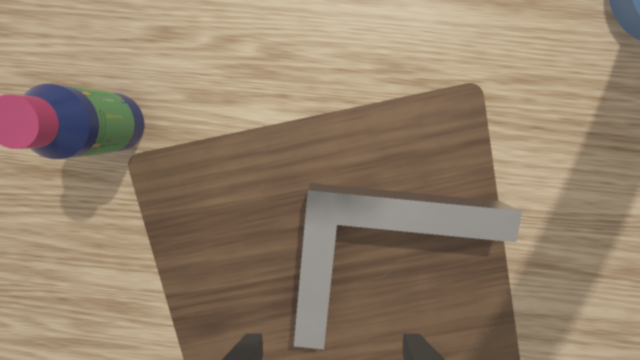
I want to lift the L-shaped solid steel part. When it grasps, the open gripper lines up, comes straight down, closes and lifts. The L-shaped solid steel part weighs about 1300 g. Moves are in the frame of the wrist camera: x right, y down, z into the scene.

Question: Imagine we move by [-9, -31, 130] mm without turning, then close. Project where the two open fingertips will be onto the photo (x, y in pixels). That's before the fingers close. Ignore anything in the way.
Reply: [277, 223] and [350, 223]

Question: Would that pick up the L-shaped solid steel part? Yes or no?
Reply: No

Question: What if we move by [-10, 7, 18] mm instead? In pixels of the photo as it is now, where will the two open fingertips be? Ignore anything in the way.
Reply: [247, 342] and [371, 342]

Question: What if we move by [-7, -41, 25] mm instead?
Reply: [255, 228] and [373, 227]
